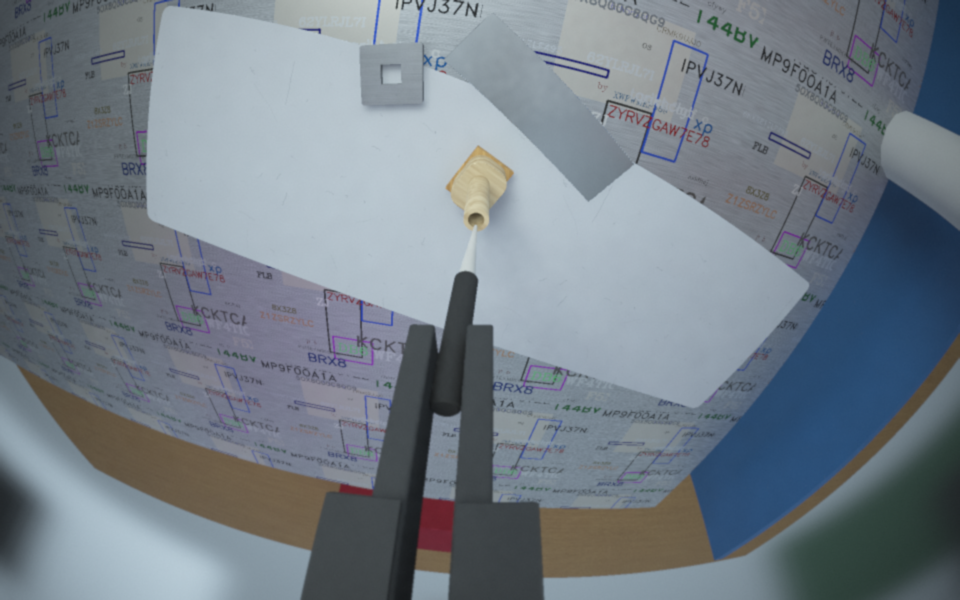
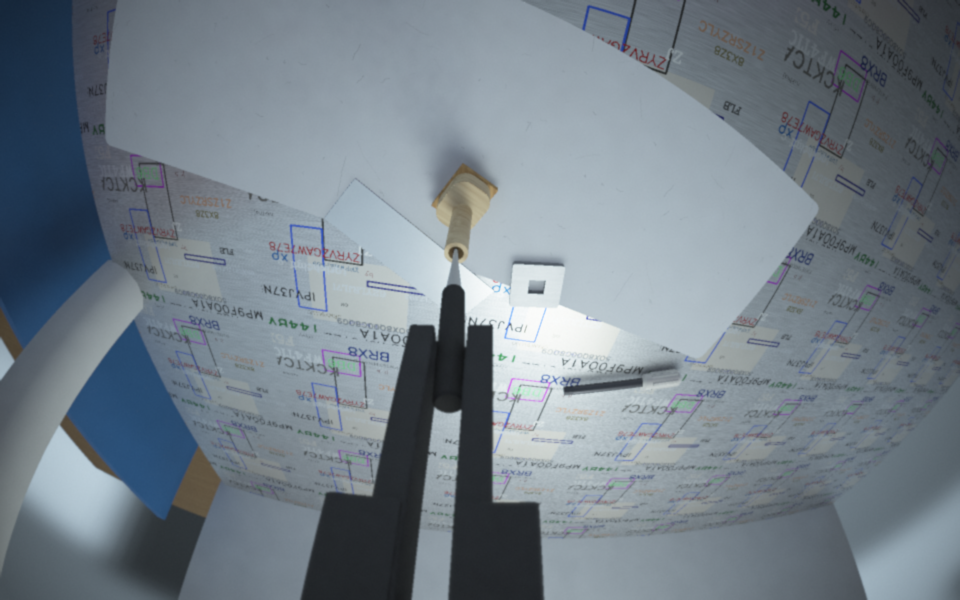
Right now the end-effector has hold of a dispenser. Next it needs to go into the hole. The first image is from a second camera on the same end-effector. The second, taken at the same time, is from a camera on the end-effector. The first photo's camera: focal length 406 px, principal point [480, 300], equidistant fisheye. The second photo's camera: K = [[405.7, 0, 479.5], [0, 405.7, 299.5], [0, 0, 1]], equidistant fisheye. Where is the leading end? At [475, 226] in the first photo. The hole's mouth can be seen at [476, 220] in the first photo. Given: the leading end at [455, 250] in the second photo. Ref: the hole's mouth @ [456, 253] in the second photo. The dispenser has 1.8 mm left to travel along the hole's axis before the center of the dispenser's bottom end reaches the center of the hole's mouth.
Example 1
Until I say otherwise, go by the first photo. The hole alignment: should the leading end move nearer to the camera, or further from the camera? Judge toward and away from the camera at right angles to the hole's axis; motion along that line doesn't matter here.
nearer
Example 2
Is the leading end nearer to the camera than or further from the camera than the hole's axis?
further
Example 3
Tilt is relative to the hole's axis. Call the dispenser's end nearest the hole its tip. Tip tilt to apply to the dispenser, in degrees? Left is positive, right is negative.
+3°
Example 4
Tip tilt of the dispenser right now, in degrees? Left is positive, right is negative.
-3°
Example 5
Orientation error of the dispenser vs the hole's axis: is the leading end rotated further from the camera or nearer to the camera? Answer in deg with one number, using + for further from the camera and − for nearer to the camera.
-5
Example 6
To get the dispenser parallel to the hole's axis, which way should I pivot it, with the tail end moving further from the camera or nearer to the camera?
nearer
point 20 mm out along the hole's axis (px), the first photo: [474, 236]
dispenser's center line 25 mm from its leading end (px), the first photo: [471, 252]
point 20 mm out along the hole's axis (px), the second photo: [453, 272]
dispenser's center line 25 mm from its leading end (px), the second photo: [454, 271]
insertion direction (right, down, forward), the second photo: [0.03, -0.60, 0.80]
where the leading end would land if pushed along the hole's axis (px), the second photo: [456, 248]
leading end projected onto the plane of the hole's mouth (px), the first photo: [475, 224]
